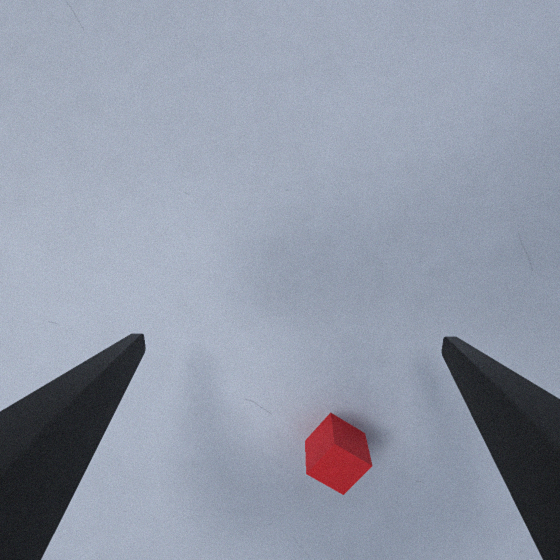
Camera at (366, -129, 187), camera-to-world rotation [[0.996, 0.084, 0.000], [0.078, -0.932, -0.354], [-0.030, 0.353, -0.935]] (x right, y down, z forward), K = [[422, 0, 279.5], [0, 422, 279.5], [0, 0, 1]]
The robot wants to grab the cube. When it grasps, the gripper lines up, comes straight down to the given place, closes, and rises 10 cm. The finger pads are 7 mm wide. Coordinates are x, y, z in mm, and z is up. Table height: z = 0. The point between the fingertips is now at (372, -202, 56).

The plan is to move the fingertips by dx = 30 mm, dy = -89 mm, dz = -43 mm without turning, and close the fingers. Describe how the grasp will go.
It's held firmly, and lifts cleanly.
